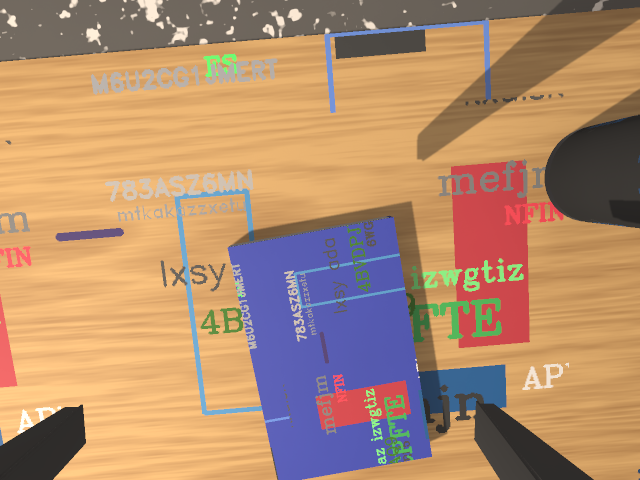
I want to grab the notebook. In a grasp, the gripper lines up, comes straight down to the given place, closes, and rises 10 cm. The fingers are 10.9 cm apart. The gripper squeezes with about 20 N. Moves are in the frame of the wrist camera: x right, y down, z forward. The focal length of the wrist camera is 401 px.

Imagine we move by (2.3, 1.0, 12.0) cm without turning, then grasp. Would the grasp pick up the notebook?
Yes.

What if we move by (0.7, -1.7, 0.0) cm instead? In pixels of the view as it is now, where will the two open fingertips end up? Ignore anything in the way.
(108, 362) and (498, 359)

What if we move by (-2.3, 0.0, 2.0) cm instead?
(48, 396) and (380, 393)
